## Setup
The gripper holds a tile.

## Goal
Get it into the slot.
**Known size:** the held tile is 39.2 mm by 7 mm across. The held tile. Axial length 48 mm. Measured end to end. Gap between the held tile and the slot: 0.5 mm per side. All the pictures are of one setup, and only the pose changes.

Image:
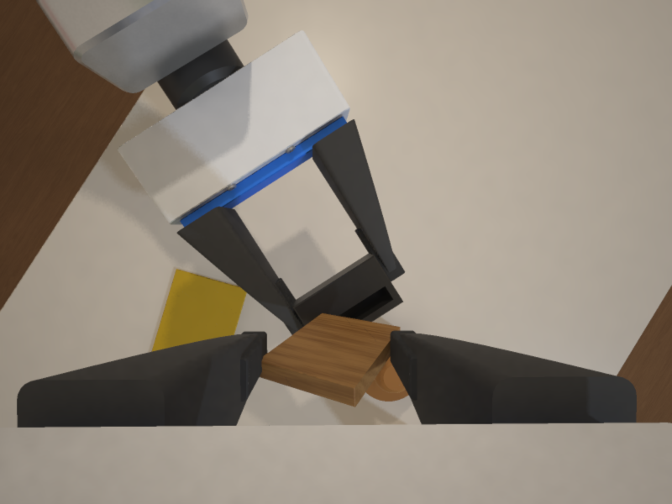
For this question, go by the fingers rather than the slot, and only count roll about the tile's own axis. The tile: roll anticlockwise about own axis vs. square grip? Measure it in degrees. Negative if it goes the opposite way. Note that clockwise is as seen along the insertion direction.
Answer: 3
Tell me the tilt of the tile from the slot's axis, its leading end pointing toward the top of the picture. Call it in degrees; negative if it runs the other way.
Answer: 10
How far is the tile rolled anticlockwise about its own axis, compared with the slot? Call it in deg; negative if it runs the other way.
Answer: -32
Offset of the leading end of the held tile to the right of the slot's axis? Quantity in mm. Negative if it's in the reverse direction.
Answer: 0.9
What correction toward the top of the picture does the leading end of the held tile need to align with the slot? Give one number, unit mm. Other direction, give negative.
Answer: 3.2
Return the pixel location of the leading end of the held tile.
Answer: (359, 326)

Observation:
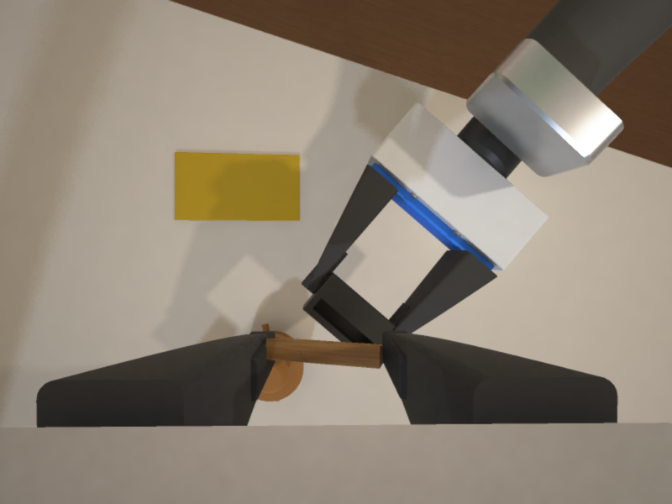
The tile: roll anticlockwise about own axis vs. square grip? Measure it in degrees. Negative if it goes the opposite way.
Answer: -4
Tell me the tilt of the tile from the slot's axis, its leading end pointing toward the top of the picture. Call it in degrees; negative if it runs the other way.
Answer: -13
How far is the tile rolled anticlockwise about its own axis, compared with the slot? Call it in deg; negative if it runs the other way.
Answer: 38
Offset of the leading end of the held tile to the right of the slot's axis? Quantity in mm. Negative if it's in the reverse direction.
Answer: -3.4
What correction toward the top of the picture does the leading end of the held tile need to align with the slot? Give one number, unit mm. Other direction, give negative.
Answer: 4.6
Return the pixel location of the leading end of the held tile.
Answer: (342, 349)

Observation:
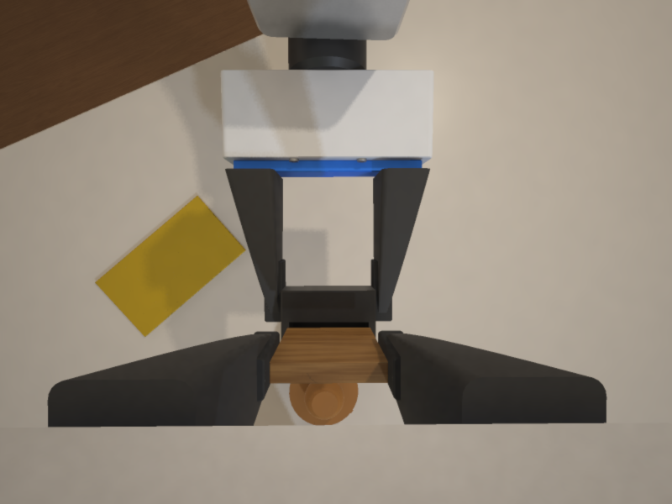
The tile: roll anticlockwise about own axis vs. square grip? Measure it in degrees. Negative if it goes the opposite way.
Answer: 0
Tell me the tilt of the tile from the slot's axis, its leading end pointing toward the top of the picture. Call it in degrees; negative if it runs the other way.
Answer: 0
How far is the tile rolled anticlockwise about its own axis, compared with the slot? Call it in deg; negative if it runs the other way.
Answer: 0
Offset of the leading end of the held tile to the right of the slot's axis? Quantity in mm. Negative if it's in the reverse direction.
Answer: 0.0
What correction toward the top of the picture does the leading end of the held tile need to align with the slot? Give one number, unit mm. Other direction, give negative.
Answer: 0.0
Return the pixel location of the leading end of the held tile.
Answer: (328, 335)

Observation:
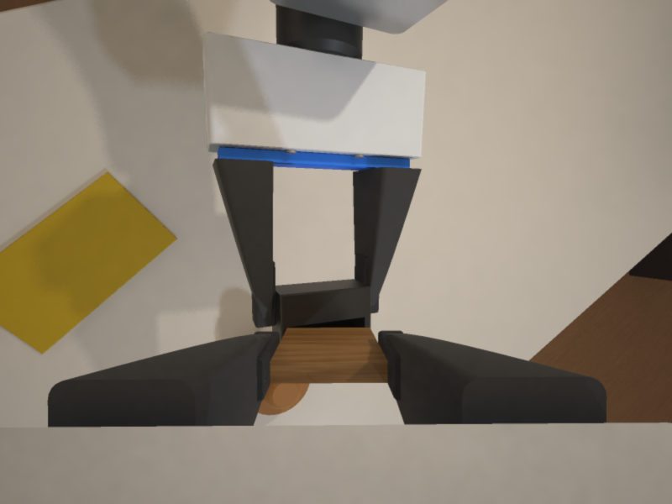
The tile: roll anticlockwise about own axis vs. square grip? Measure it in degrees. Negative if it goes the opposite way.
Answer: 0
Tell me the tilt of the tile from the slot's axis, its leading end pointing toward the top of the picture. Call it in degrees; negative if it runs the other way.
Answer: -5
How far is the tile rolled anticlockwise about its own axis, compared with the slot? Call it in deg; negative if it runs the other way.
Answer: -1
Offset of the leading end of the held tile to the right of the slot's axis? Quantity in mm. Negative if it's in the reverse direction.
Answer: -2.9
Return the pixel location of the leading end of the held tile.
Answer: (328, 335)

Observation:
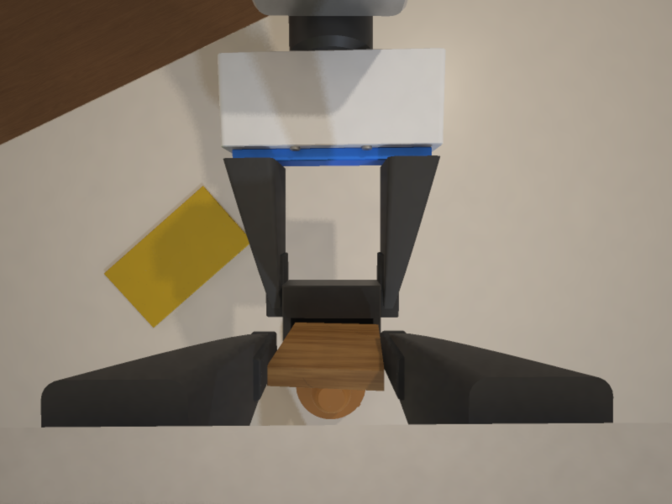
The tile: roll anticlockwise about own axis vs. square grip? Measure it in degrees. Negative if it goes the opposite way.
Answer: 0
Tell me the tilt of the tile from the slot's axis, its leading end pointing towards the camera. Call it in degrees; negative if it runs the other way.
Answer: 3
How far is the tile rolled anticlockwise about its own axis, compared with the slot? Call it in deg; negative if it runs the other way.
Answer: 0
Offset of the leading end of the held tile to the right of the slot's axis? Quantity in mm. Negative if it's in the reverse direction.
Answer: 2.3
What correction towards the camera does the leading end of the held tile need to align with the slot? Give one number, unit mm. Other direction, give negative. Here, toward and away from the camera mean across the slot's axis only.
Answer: 0.8
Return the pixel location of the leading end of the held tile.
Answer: (336, 330)

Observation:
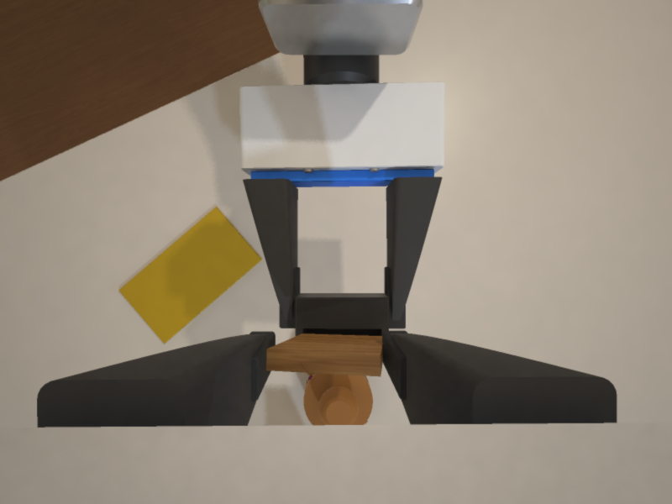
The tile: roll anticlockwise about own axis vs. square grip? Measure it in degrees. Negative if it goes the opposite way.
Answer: -1
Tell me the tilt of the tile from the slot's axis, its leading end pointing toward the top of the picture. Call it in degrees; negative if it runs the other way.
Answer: -6
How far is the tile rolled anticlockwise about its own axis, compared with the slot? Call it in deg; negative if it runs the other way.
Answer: 0
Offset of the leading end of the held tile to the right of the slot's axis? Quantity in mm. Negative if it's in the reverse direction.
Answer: 0.0
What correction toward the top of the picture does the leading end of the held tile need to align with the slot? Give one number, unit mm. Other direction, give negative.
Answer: -0.1
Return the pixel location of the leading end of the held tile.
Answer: (342, 342)

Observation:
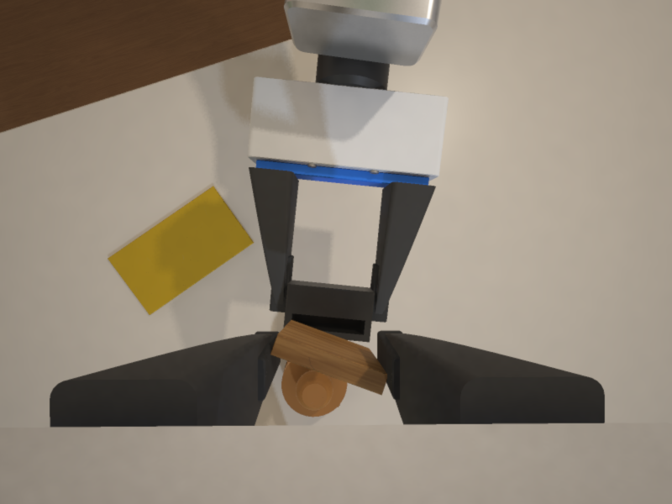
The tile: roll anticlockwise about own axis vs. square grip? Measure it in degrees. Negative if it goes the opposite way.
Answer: -20
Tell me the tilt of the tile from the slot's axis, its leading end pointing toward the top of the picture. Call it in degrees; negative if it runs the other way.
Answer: -7
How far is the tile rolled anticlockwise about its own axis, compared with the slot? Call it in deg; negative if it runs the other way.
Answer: -14
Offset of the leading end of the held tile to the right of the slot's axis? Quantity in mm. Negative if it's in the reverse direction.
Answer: -0.2
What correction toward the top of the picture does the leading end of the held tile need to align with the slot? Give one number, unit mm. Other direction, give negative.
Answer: 2.4
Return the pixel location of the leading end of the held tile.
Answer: (327, 341)

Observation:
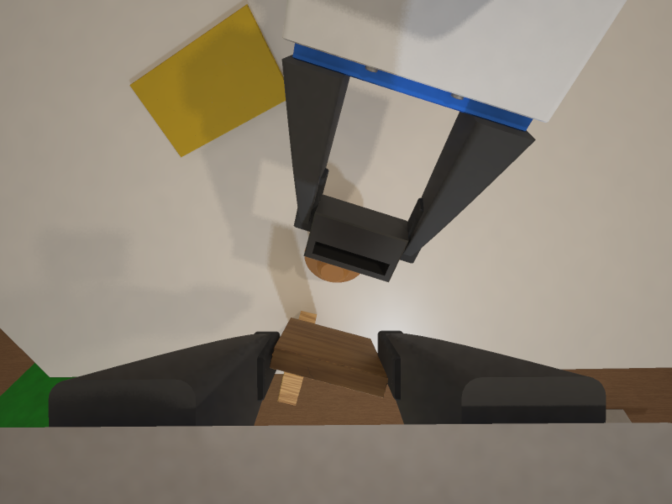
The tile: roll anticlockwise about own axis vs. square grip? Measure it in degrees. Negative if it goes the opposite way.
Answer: -15
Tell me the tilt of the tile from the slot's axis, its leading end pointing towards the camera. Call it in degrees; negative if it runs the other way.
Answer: -33
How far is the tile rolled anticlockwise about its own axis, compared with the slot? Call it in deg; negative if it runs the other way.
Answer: 2
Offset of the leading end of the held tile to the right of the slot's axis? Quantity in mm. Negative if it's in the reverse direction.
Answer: -2.7
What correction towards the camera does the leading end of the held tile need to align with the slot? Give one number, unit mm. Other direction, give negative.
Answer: 22.1
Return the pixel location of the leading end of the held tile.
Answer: (328, 335)
